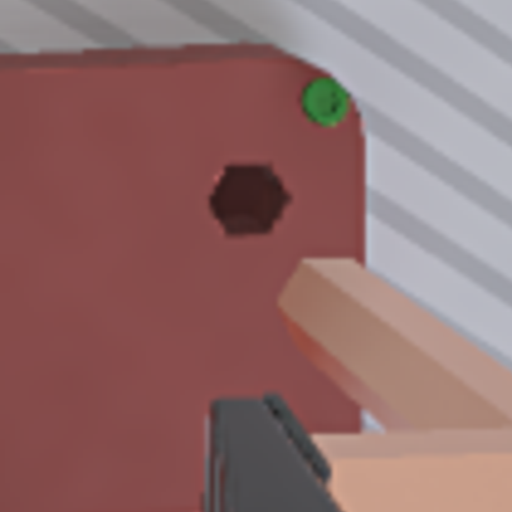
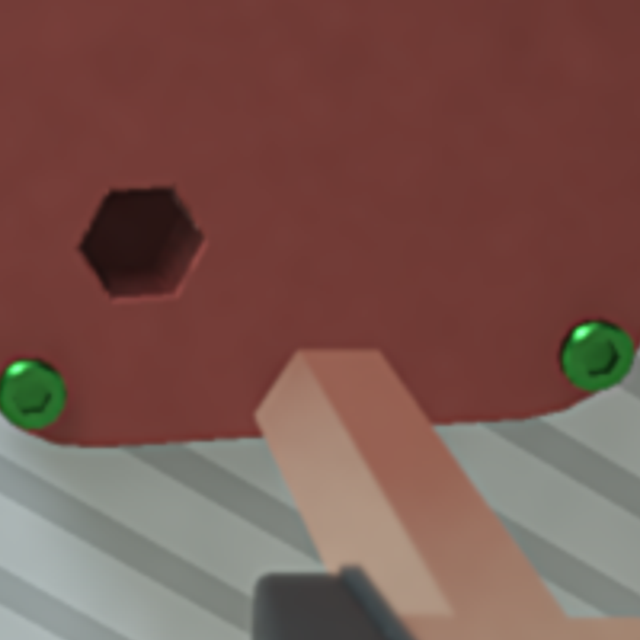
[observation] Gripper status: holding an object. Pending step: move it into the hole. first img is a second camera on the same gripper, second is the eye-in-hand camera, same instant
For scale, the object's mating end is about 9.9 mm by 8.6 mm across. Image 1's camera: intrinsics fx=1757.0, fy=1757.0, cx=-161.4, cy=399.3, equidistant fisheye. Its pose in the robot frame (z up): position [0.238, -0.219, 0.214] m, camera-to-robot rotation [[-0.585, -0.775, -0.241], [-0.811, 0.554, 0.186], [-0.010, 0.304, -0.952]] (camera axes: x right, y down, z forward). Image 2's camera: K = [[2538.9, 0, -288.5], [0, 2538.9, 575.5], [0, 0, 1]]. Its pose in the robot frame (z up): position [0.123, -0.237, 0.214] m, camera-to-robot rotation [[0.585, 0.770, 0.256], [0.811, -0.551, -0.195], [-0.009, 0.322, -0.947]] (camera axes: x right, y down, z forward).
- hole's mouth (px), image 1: [248, 199]
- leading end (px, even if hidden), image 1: [322, 301]
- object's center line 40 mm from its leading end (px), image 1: [490, 438]
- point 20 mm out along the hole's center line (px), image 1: [286, 234]
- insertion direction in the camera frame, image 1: [0.01, -0.30, 0.95]
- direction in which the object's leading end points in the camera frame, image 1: [-0.06, -0.30, 0.95]
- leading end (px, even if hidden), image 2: [332, 413]
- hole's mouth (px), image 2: [142, 243]
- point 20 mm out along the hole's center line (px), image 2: [182, 296]
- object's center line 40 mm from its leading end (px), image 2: [457, 629]
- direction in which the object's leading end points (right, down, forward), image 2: [0.08, -0.32, 0.94]
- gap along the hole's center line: 52.0 mm
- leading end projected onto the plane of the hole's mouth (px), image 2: [192, 249]
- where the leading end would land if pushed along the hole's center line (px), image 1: [215, 195]
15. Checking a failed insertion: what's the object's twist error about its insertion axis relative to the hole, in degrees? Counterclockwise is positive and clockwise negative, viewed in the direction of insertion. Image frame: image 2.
-3.6°
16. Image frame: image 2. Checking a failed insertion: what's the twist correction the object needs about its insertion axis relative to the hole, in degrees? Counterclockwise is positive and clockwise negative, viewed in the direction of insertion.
3.6°
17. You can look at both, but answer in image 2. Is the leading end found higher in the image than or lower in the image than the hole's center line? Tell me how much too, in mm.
lower, 0.5 mm
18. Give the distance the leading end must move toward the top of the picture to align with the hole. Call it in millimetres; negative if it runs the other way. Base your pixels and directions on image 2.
0.5
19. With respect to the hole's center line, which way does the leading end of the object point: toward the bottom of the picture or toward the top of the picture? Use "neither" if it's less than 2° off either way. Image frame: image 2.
neither
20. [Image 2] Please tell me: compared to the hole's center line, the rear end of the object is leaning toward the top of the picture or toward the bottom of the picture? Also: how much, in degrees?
down, 0.1°
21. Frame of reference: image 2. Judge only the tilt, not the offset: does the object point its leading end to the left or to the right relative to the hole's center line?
right
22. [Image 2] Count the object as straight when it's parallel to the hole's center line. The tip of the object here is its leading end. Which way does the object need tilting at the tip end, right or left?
Left
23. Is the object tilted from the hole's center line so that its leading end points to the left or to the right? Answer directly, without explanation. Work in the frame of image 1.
left
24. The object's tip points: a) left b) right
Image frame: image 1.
a
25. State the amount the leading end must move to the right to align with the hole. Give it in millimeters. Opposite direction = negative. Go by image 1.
4.2
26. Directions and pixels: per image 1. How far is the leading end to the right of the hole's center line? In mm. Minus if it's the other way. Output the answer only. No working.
-4.2
